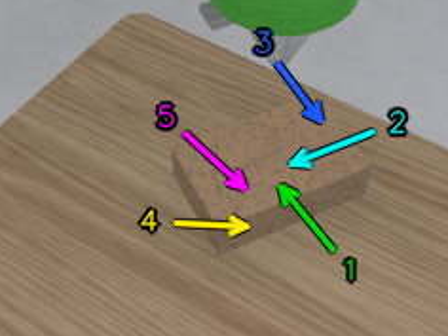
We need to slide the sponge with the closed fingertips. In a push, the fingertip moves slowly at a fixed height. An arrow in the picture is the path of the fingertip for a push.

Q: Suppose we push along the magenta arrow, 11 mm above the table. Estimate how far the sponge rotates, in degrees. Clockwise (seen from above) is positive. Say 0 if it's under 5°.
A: -20
